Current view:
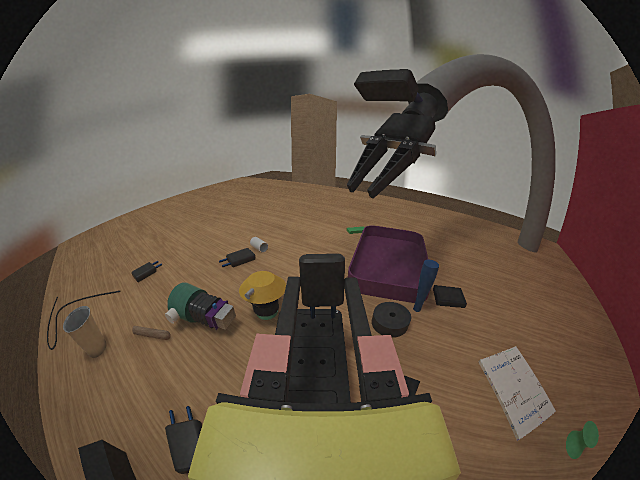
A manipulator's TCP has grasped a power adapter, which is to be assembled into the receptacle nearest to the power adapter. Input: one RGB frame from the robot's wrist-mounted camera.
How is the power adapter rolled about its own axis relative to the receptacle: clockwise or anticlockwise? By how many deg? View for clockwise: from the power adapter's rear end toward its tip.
0 degrees
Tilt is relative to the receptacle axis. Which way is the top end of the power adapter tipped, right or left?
It's tipped left.
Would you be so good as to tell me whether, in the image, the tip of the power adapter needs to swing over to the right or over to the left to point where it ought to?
It needs to swing 2° over to the left.
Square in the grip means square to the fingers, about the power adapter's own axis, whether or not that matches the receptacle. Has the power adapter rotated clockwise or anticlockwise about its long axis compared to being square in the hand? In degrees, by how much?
0 degrees
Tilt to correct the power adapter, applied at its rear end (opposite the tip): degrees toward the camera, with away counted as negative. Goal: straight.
6°
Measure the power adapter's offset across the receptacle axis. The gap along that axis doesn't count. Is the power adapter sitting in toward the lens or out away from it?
in
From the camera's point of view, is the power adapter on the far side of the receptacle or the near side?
The near side
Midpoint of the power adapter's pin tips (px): x=323, y=317
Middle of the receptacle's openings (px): x=313, y=324
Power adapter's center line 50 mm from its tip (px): x=322, y=270
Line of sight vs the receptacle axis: 42 degrees
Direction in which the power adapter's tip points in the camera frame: [0.03, 0.93, 0.37]
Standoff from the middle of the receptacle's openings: 17.5 mm
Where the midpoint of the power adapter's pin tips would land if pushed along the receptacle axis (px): x=322, y=329
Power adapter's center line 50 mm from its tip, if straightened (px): x=324, y=273
